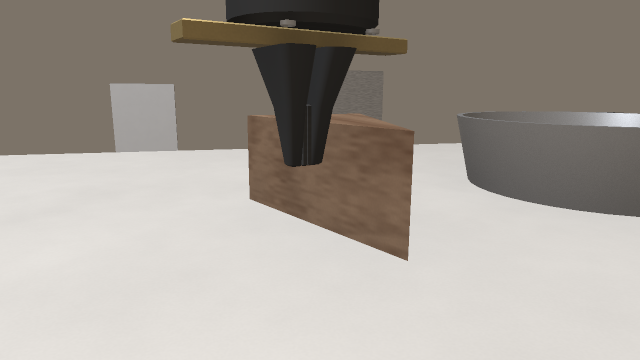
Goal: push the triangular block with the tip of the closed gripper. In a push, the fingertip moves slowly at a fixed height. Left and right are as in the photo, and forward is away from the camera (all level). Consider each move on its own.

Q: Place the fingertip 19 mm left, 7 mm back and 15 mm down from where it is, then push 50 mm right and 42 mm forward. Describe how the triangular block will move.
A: It slides, and turns counterclockwise by about 35° (seen from above).

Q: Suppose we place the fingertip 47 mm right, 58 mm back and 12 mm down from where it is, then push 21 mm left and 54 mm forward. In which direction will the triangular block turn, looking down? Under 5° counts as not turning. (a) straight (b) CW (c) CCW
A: a

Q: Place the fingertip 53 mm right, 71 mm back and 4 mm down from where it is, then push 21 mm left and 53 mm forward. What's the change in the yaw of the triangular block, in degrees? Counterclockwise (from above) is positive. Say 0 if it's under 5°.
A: 0
